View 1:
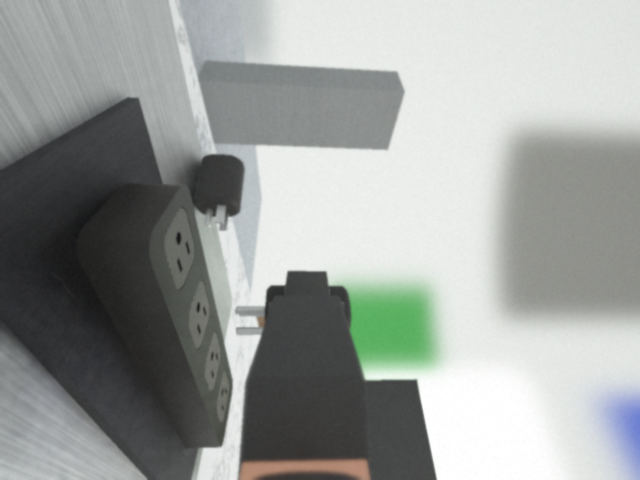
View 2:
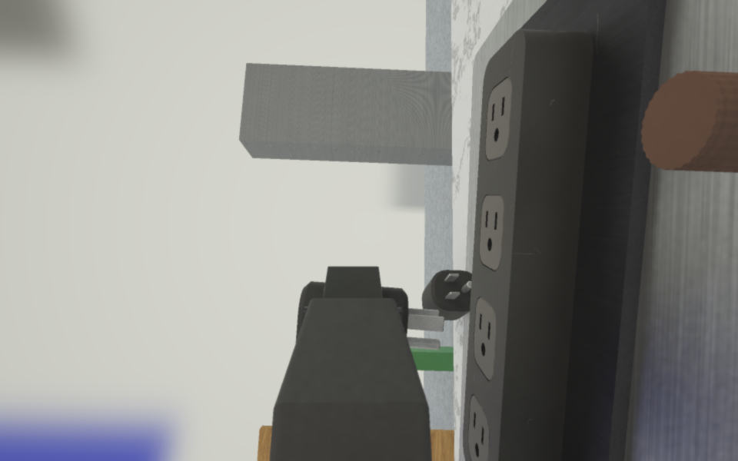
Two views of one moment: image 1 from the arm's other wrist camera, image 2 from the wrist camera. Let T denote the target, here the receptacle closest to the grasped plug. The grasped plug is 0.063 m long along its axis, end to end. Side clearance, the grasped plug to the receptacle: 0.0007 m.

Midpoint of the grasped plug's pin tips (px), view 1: (236, 316)
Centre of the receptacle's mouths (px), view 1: (200, 314)
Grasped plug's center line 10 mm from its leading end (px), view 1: (254, 316)
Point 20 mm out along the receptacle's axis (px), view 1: (236, 314)
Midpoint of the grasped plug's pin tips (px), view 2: (440, 331)
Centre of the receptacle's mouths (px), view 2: (484, 336)
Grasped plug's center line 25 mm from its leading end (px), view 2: (385, 327)
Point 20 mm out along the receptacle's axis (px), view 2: (440, 335)
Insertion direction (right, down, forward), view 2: [1.00, 0.04, 0.02]
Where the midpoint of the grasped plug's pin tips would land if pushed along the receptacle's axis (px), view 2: (484, 333)
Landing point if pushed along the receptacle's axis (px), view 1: (200, 316)

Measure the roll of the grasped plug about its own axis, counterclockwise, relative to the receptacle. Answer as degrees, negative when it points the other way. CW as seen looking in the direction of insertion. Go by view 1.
3

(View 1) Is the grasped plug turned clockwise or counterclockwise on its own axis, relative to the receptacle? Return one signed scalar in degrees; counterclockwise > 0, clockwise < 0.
3

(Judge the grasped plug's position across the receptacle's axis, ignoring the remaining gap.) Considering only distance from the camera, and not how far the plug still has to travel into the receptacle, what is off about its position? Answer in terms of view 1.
It is too far from the camera

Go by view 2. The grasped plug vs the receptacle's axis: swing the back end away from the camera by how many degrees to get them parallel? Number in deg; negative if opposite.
-1

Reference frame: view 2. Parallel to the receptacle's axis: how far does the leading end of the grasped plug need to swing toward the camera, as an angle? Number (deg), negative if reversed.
-1
